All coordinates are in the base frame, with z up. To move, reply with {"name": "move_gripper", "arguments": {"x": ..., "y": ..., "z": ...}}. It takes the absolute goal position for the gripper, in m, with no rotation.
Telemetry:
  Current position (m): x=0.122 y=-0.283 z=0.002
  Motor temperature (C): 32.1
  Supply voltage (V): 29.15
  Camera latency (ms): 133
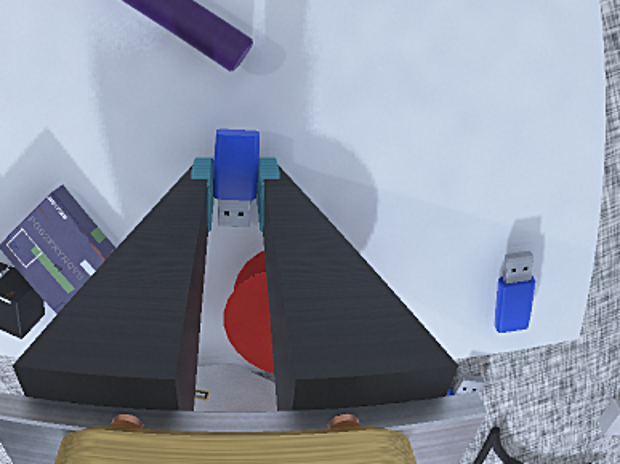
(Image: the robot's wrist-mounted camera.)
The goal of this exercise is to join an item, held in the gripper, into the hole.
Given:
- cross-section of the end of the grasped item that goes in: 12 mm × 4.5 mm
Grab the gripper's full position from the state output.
x=0.122 y=-0.283 z=0.002
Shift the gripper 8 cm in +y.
{"name": "move_gripper", "arguments": {"x": 0.122, "y": -0.203, "z": 0.002}}
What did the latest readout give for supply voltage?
29.15 V
